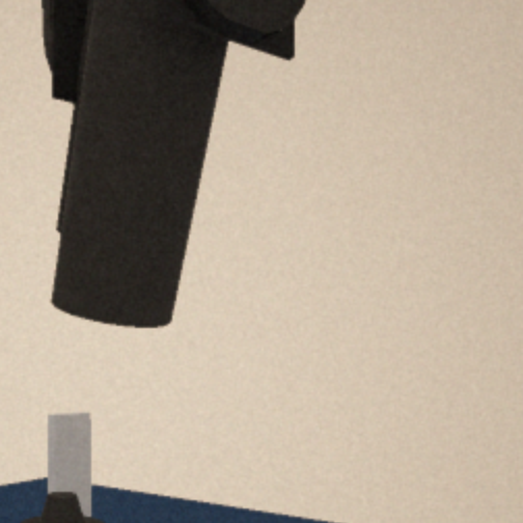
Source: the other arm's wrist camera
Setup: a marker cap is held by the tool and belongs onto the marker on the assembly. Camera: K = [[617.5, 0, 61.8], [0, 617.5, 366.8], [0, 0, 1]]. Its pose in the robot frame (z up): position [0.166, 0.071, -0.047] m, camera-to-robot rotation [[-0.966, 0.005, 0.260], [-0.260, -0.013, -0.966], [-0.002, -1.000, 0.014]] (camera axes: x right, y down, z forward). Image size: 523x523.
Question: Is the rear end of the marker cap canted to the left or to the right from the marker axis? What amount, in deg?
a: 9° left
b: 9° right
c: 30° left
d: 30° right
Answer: b

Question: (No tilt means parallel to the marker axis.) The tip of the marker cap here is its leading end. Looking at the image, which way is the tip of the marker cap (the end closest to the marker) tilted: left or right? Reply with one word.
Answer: left

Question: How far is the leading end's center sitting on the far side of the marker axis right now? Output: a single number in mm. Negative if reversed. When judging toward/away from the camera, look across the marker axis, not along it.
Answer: 2.1

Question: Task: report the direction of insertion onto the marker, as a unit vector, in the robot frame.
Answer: [0.01, -0.02, -1.00]

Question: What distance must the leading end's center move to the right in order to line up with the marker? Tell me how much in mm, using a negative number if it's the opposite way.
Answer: -7.9

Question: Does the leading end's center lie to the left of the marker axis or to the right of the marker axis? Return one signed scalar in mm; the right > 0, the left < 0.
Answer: 7.9

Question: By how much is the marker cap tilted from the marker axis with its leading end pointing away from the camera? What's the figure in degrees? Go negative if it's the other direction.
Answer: 16

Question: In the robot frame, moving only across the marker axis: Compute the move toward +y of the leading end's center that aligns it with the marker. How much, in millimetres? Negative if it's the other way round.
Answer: 3.8

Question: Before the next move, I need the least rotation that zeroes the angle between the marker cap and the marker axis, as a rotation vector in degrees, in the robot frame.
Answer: [14, 13, 0]
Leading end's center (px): x=110, y=311
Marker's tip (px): x=62, y=494
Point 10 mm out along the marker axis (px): x=62, y=432
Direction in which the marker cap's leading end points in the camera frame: [-0.15, 0.95, 0.29]

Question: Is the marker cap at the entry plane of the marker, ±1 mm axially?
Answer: No
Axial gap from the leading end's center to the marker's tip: 29.6 mm
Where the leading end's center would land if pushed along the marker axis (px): x=110, y=492
